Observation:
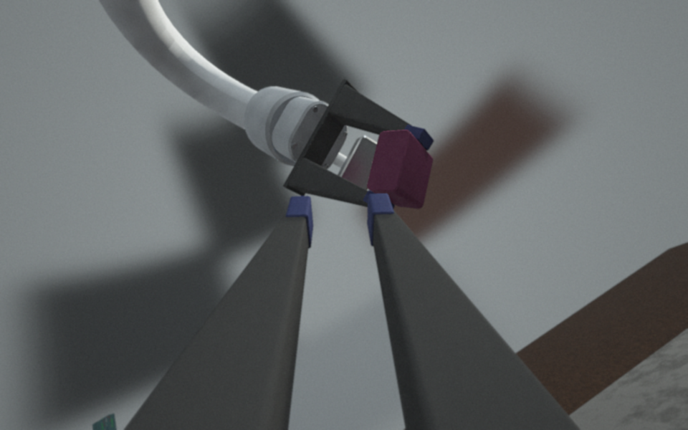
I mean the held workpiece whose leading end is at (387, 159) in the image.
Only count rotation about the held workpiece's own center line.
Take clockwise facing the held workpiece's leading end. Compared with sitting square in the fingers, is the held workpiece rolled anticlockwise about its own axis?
Yes
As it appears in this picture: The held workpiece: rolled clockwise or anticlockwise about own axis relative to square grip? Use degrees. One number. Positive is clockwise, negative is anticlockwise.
-19
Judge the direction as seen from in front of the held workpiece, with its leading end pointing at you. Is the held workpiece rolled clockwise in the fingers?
No
